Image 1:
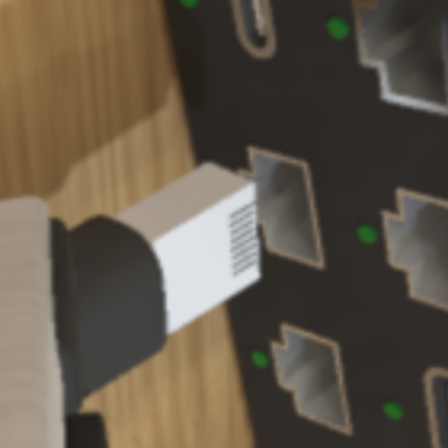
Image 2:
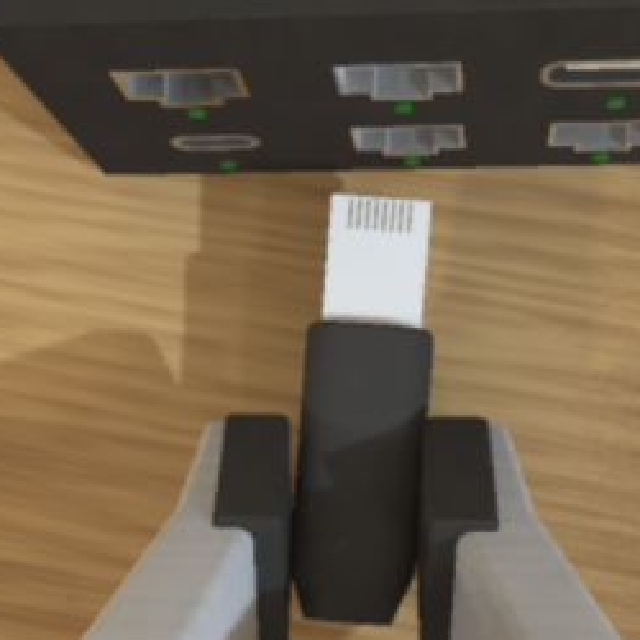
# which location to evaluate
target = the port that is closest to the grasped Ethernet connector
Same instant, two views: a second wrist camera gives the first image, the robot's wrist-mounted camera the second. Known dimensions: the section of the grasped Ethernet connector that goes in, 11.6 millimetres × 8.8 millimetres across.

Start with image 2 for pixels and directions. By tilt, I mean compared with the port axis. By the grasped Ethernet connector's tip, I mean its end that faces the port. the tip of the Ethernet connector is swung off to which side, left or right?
right
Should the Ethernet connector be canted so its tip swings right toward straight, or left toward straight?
Left
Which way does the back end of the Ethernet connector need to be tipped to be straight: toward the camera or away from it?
The back end needs to be tipped toward the camera.
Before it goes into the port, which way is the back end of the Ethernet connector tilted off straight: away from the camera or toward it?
The back end is tilted 3° away from the camera.
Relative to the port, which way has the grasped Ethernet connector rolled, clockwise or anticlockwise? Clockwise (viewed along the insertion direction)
clockwise
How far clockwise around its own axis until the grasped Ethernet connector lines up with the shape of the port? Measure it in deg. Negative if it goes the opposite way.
-5
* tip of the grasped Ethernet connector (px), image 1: (235,219)
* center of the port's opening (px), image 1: (286,207)
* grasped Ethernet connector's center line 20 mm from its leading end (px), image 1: (93,304)
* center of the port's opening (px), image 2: (408,138)
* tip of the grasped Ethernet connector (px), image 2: (381,202)
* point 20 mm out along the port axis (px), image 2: (407,306)
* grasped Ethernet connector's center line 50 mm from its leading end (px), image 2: (347,619)
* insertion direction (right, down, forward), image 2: [0.01, -1.00, -0.02]
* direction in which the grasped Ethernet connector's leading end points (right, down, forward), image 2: [0.08, -0.99, -0.07]
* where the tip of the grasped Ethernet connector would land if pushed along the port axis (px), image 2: (381,138)
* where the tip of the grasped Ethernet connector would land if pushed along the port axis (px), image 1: (283,183)
